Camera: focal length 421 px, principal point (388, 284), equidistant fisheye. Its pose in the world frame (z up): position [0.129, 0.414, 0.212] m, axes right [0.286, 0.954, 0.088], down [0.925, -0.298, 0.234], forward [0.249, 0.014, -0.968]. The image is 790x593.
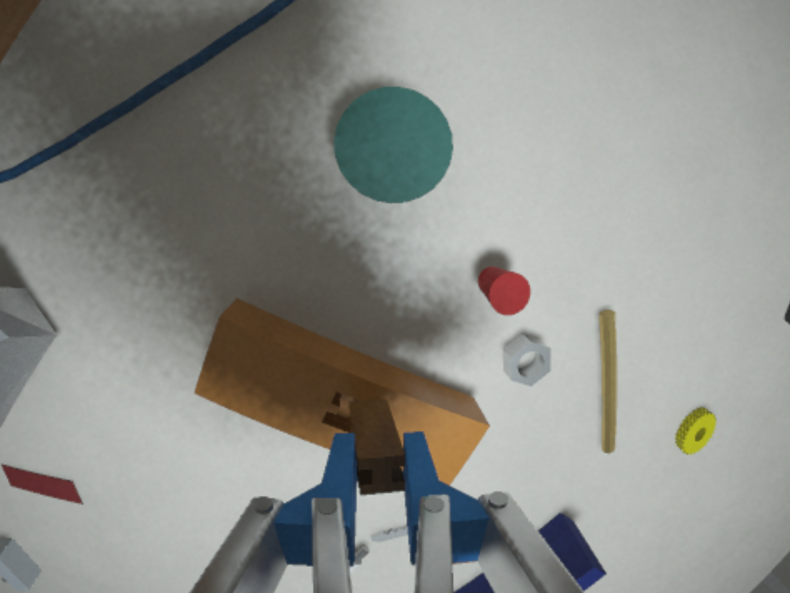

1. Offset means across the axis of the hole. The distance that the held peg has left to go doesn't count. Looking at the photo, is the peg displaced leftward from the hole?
No
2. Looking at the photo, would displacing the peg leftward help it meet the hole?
Yes
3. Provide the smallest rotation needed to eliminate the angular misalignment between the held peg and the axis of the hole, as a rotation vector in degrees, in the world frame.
[4, 2, 0]
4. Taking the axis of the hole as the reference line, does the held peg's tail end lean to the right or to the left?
Right
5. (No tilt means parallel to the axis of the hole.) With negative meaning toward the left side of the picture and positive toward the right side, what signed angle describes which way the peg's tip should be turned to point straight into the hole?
+3°
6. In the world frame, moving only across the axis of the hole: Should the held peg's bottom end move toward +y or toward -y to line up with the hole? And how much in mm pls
-y, 8.8 mm
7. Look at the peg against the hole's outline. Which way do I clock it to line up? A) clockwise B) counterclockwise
A
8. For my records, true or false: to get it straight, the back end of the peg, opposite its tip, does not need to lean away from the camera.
False
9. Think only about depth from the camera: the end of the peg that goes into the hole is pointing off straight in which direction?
Away from the camera
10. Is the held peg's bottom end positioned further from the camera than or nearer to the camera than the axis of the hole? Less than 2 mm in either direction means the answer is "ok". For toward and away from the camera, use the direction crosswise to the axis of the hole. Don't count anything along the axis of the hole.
Nearer
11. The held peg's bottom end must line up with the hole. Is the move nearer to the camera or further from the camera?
Further
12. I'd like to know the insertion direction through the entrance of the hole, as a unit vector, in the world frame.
[0.00, 0.00, -1.00]
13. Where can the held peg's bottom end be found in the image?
(368, 416)
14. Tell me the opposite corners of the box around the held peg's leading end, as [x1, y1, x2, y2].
[349, 399, 387, 433]
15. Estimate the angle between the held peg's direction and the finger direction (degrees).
11 degrees
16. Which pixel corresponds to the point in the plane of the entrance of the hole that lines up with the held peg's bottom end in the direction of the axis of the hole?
(367, 404)
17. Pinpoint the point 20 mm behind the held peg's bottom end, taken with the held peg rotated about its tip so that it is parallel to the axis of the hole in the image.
(371, 448)
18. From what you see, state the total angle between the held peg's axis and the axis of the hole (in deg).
4 degrees
